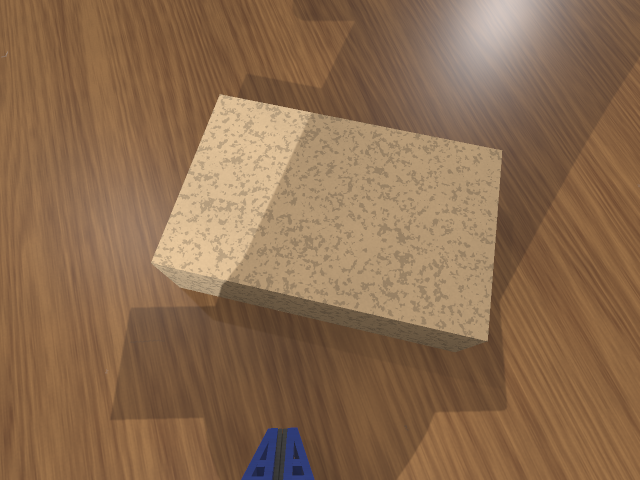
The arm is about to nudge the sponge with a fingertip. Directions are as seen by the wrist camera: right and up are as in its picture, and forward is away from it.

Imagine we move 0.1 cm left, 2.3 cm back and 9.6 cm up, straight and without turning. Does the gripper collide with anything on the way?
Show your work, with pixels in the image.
Path of the gripper's tip: (283, 433) to (269, 112)
Height above the table: 0.8 cm to 6.5 cm
Nothing is in the way.
Answer: No

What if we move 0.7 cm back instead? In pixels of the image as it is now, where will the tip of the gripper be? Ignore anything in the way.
(281, 444)

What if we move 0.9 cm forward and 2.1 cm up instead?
(285, 360)
